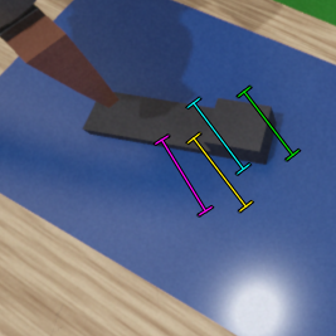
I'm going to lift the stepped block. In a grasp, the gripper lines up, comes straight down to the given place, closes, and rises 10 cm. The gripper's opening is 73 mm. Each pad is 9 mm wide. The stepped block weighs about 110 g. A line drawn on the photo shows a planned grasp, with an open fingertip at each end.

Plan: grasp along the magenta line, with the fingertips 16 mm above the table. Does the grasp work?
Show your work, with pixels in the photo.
Open fingertips: (161, 139) and (205, 211)
Way in: clear.
Between the pads: nothing. They close 3 mm short of it.
Answer: No.
